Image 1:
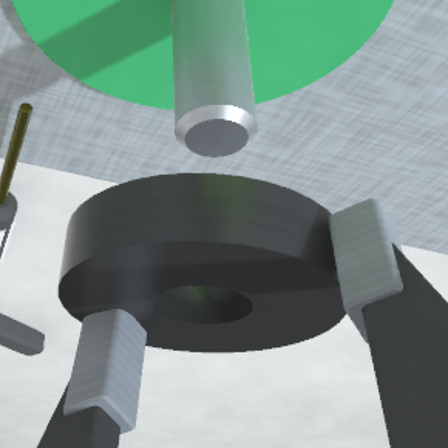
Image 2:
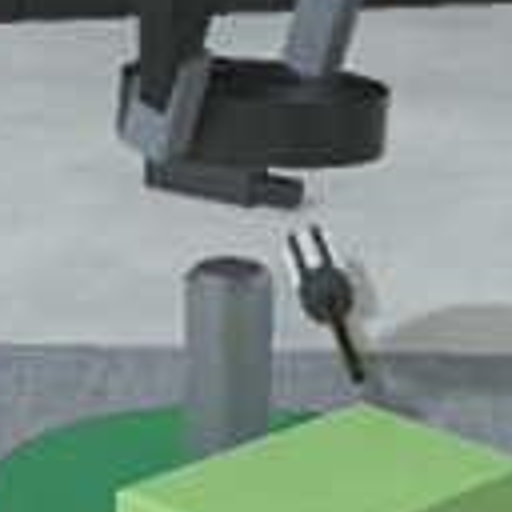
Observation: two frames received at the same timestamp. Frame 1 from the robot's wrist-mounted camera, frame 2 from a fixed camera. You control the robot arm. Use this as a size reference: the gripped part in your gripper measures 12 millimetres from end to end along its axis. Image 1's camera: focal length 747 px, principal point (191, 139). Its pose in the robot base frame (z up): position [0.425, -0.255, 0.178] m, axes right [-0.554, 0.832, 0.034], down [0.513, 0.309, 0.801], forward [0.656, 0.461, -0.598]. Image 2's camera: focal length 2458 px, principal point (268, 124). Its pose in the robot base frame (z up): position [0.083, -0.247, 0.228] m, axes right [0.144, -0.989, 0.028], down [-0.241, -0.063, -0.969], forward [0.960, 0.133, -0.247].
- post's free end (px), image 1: (216, 138)
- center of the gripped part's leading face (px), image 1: (205, 243)
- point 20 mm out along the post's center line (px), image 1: (222, 223)
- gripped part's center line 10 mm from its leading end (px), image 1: (203, 294)
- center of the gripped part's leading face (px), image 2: (250, 141)
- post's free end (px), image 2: (230, 266)
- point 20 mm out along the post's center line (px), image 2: (232, 165)
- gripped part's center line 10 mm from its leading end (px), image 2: (254, 89)
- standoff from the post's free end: 24.3 mm
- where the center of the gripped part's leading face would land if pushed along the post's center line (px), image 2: (247, 265)
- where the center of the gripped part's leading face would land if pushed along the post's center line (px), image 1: (199, 138)
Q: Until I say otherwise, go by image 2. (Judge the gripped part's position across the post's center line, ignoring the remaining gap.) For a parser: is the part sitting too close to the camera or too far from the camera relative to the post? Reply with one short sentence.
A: It is too far from the camera.
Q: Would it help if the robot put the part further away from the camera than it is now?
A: No
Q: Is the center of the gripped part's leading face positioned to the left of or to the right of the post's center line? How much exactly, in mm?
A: 3.2 mm right
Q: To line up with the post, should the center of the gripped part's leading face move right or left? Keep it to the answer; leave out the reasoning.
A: left
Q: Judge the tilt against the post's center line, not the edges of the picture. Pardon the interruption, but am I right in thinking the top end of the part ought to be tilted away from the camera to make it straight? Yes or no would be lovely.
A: No
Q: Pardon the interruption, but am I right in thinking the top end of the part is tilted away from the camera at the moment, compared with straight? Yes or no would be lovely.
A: Yes
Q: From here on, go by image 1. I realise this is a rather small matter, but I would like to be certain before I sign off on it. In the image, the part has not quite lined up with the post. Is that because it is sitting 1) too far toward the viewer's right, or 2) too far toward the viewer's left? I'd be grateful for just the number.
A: 2
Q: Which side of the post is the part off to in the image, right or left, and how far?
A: Left, 3.4 mm
